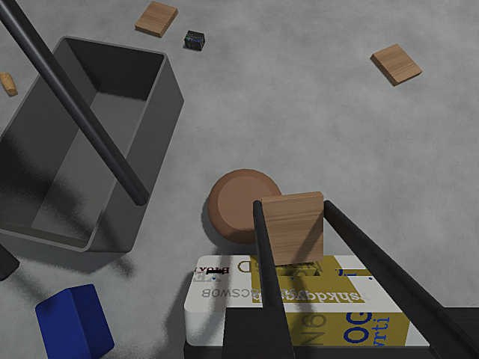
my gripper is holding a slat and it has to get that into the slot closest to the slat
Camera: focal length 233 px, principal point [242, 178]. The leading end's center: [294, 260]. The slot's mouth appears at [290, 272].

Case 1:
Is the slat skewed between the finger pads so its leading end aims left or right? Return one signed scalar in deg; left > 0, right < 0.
-7
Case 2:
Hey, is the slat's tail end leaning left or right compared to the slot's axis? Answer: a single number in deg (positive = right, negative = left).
-5
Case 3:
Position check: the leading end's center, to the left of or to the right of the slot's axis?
Right
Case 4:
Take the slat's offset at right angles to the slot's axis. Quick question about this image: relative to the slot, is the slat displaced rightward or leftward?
It's displaced rightward.
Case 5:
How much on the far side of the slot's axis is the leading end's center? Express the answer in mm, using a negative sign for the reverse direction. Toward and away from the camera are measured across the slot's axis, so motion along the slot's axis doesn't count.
5.9
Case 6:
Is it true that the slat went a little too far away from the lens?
Yes
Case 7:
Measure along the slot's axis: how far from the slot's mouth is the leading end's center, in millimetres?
5.8 mm
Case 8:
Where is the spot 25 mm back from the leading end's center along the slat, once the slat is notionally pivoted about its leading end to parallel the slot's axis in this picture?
[296, 228]
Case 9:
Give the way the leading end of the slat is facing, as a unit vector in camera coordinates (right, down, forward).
[0.11, 0.93, 0.34]
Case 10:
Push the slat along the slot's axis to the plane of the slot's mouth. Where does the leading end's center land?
[294, 267]
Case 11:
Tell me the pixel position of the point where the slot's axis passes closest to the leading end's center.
[290, 264]
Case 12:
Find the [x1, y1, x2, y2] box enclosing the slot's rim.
[261, 268, 320, 275]
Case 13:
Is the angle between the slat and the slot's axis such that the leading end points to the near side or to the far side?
Far side
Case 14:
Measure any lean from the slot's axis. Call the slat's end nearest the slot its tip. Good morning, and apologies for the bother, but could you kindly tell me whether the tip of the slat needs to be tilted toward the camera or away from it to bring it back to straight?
Toward
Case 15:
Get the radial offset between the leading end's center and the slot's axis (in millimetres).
6.4 mm
